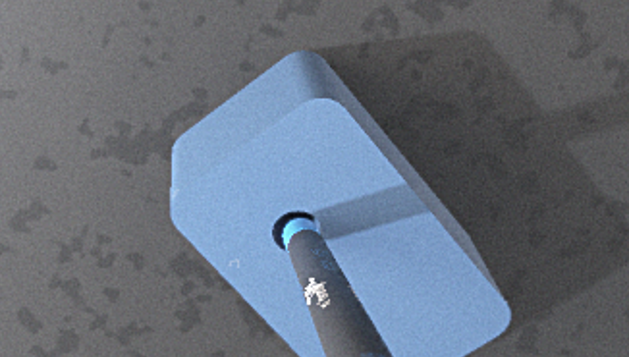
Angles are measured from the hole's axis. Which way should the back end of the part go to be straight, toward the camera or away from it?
Away from the camera, by 20°.

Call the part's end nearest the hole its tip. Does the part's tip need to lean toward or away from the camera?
It needs to lean toward the camera.

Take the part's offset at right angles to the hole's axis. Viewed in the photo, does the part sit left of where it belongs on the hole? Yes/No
No

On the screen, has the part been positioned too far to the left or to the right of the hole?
It has been positioned too far to the right.

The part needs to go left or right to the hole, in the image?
Left
